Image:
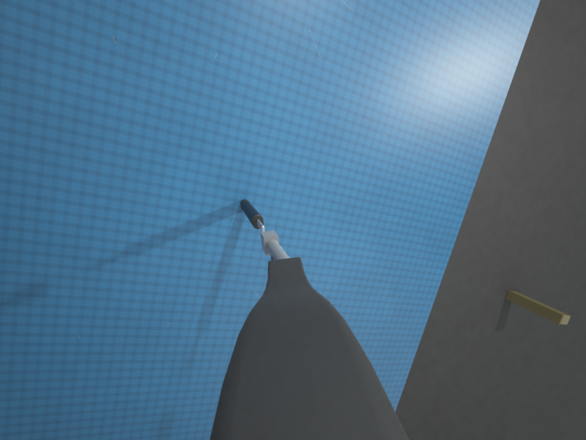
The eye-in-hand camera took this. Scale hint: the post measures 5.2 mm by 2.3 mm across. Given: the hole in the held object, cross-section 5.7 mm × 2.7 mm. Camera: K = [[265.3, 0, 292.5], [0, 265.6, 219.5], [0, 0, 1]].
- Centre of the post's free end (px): [263, 229]
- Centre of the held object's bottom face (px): [268, 239]
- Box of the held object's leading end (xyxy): [260, 229, 275, 249]
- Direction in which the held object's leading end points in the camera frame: [-0.30, -0.24, 0.93]
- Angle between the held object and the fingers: 13°
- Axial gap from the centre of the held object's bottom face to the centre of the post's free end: 26 mm
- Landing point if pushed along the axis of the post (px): [260, 229]
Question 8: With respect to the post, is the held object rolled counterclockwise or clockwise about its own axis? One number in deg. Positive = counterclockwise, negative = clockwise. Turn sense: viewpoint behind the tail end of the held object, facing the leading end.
0
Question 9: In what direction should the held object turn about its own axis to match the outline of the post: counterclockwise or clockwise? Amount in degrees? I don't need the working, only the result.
0°
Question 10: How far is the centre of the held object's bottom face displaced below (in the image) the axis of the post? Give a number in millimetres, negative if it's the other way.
0
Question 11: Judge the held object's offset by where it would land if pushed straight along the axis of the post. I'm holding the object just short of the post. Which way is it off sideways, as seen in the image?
Left.
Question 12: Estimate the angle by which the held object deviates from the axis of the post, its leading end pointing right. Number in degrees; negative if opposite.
0
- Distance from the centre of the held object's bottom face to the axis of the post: 2 mm
